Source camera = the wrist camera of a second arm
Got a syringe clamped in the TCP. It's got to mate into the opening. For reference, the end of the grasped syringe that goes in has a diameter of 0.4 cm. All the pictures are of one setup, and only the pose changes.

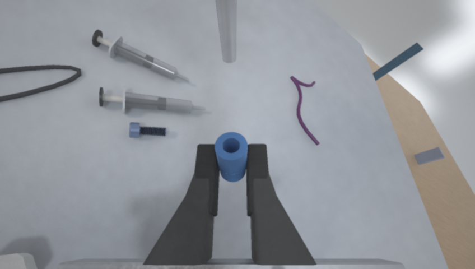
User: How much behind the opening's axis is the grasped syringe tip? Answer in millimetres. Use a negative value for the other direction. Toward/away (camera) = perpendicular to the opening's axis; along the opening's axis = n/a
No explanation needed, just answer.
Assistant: 1

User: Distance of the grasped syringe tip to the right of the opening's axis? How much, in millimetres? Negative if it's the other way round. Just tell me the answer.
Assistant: 1

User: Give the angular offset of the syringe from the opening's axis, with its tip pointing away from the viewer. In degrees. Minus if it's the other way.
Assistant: 0

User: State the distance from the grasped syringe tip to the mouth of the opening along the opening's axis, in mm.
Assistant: 37

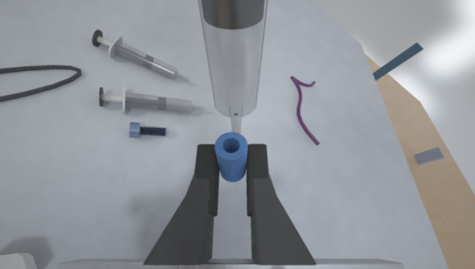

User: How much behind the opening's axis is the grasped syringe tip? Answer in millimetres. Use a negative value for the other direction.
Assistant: 0

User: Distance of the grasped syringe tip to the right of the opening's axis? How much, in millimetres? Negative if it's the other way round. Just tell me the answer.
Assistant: 2

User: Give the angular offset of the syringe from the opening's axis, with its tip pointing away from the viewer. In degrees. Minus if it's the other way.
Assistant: 0

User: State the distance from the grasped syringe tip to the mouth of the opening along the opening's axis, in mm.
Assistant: 8

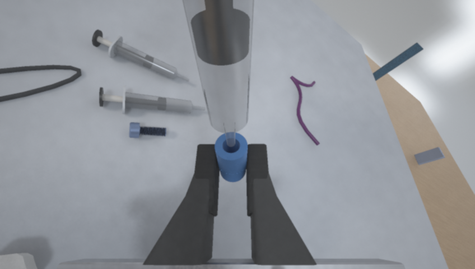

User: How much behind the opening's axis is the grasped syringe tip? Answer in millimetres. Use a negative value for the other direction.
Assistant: 0

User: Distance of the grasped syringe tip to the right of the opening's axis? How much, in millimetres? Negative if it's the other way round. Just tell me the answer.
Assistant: 0

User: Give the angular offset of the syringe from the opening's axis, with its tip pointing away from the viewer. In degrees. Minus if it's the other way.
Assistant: 0

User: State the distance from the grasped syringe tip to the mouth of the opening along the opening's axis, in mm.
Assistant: 1

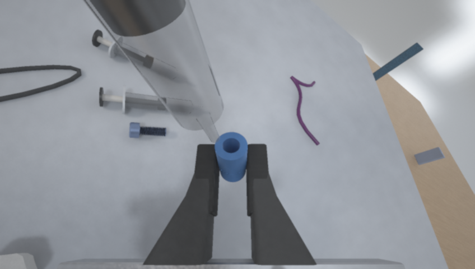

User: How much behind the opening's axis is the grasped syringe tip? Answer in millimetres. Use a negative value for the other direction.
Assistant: -4

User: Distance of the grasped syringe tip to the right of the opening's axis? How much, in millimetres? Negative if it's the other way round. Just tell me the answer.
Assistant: -5

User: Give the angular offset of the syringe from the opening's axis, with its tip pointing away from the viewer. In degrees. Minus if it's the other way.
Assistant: 3

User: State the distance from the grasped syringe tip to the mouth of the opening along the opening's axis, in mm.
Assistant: 13

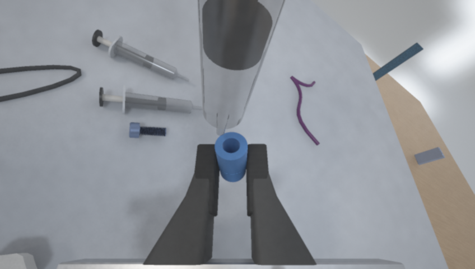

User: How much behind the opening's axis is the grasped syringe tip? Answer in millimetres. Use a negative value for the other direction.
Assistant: 3

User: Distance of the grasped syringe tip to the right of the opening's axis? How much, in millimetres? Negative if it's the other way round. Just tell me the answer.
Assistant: -4

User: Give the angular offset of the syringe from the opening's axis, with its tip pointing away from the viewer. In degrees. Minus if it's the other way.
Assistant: 12

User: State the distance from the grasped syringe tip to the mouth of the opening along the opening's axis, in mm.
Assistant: 6

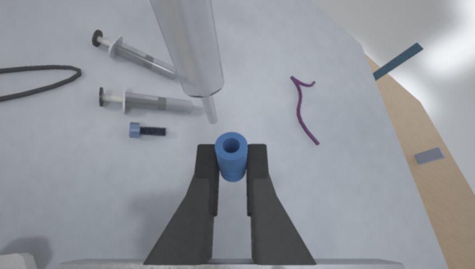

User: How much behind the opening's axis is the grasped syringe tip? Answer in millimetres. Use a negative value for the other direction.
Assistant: 5

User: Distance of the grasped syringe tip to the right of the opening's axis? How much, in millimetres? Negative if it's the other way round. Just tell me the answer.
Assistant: -6

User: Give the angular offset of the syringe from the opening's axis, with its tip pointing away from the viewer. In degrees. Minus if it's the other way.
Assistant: -7

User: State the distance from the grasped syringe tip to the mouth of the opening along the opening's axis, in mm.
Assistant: 10

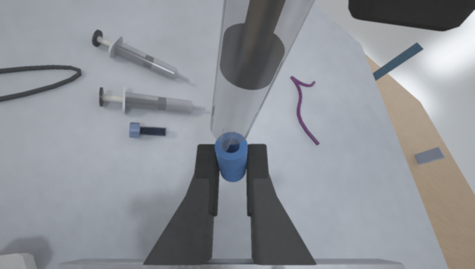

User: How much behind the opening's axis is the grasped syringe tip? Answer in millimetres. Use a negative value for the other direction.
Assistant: -2

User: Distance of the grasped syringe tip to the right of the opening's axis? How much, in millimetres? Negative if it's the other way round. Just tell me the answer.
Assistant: -3

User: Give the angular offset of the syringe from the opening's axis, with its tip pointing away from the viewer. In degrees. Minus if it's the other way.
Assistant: 7

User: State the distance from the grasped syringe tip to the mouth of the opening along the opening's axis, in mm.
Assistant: 1

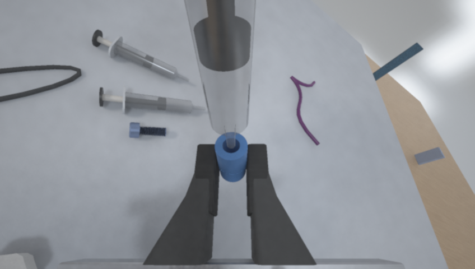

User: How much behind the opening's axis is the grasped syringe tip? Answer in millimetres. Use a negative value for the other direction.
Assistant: 0

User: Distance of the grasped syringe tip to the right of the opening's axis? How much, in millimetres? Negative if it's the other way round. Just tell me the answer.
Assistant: 0

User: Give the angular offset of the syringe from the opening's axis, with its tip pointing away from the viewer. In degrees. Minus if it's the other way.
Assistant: 0

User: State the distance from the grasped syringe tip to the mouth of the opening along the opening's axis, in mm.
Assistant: 0
